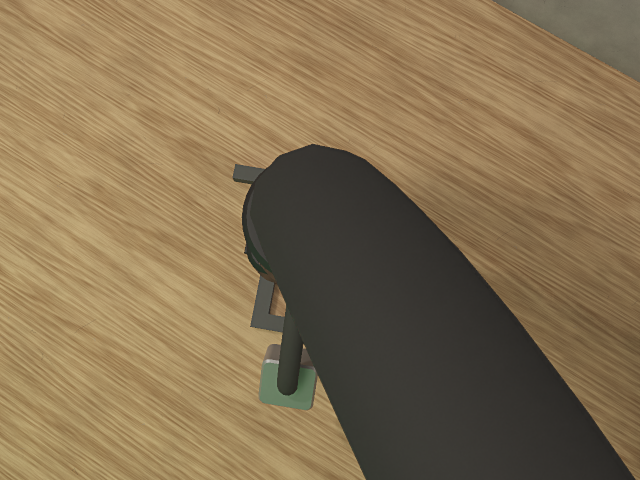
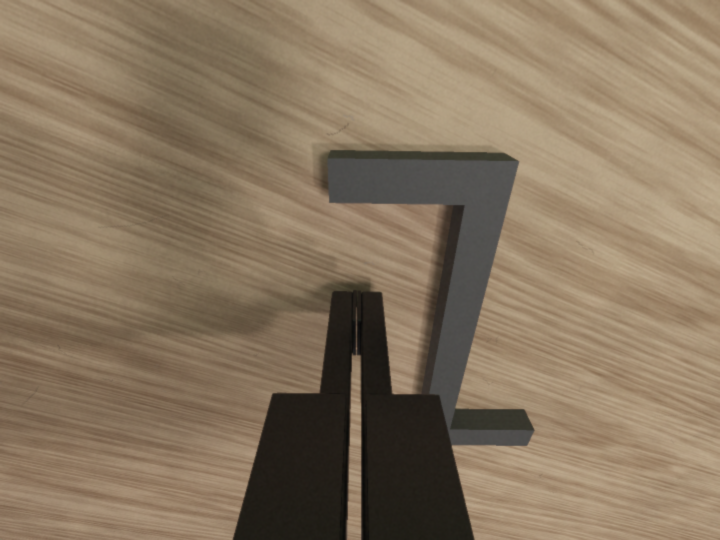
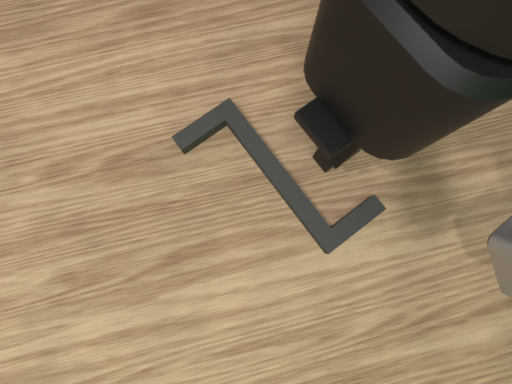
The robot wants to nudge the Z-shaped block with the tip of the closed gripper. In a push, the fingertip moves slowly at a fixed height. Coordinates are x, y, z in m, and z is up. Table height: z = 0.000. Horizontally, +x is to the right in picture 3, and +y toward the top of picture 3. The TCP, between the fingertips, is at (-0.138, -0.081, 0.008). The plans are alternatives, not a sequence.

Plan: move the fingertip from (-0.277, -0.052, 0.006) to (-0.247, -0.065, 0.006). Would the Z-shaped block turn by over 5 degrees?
No.

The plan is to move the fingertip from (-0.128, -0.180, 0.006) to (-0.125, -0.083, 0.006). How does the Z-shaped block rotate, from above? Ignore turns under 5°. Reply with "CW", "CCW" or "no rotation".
CCW

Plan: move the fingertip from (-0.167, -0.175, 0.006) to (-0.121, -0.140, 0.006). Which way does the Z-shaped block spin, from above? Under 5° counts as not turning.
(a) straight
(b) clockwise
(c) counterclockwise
c

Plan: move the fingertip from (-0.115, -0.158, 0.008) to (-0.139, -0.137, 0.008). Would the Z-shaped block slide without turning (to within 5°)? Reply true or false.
true

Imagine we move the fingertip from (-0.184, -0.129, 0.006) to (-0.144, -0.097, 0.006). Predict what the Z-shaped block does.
It slides, and turns counterclockwise by about 25° (seen from above).

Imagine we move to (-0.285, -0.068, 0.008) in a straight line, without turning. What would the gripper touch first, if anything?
The Z-shaped block

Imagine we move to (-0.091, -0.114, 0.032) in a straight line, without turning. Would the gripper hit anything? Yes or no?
No
